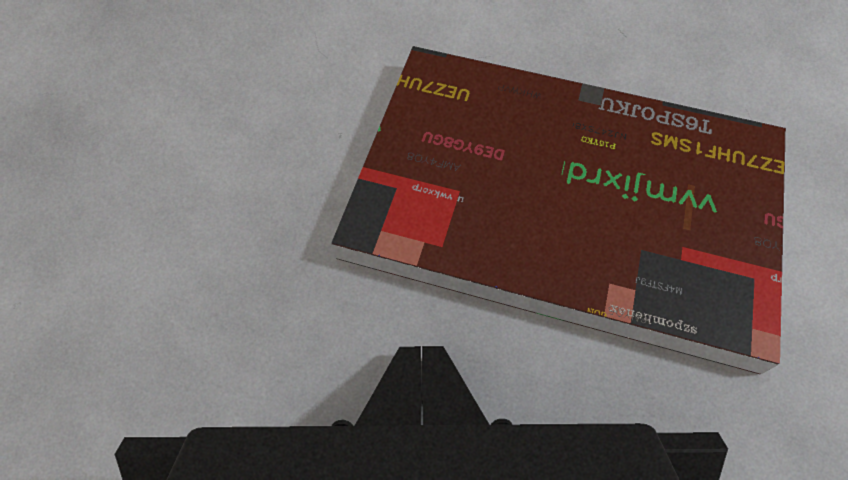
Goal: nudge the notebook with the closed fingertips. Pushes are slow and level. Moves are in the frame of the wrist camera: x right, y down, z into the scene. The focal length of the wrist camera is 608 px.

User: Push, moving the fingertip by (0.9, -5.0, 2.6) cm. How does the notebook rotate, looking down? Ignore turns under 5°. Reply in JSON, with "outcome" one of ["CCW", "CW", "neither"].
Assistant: {"outcome": "CW"}

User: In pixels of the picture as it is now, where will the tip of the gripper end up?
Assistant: (447, 191)

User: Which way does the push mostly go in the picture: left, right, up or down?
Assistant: up

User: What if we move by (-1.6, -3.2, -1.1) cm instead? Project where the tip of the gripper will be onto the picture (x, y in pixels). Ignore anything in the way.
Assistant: (365, 246)

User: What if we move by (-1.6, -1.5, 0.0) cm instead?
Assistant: (366, 302)
